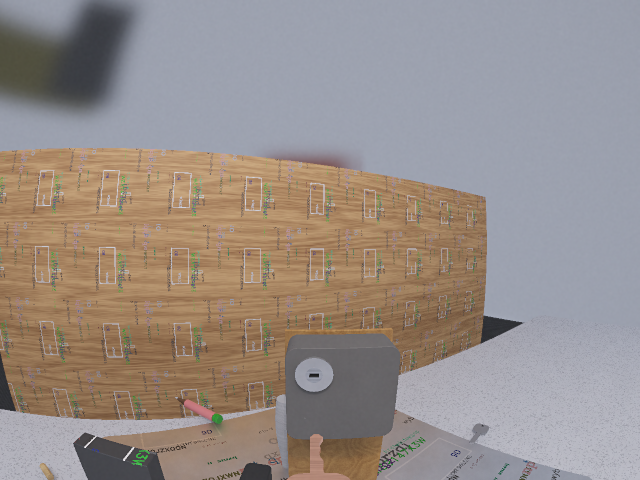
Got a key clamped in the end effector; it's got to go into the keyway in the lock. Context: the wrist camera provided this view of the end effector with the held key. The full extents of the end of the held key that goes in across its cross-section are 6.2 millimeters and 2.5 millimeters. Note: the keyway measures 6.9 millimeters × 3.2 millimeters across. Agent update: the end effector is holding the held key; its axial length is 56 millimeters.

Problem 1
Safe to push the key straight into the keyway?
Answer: Yes. It's lined up and straight, so push it straight in.
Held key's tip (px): [316, 435]
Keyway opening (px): [314, 375]
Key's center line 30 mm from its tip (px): [317, 476]
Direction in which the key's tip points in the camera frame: [-0.01, 0.02, 1.00]
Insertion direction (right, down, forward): [-0.01, 0.01, 1.00]
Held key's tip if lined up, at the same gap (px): [316, 436]
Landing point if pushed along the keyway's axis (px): [314, 375]
